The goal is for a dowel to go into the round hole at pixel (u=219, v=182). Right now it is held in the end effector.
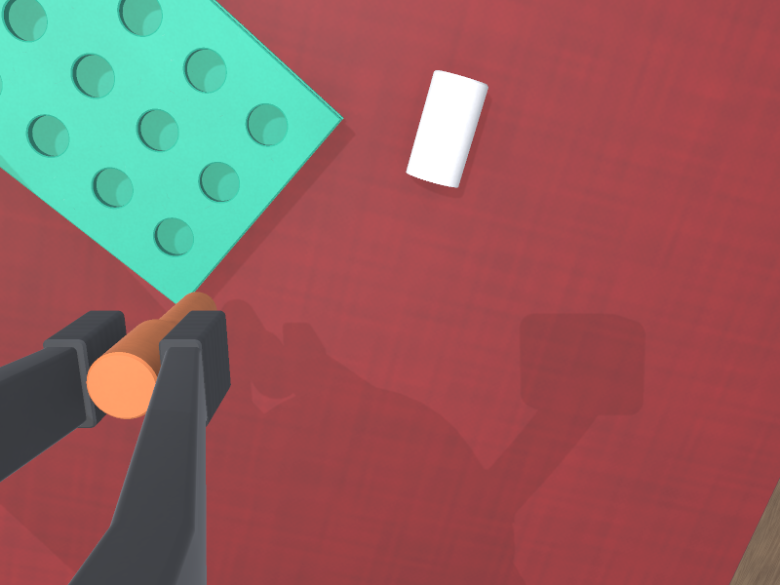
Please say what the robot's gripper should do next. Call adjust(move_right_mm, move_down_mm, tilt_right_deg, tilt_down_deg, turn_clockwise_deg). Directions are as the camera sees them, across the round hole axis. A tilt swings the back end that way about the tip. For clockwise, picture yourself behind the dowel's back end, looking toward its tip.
adjust(6.1, -34.7, 2, 1, 0)
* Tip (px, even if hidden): (199, 308)
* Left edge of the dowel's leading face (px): (184, 308)
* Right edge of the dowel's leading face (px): (213, 308)
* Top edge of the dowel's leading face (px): (198, 294)
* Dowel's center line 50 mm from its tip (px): (131, 377)
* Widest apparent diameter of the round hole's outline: 41 px
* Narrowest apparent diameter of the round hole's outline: 37 px
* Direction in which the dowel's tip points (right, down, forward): [0.00, -0.27, 0.96]
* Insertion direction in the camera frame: [-0.03, -0.29, 0.96]

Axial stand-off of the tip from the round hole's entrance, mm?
Can't tell exactly from nearly end-on: probably 0 to 13 mm. A side view would help.
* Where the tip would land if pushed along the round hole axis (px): (207, 298)
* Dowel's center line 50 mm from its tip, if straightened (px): (139, 381)
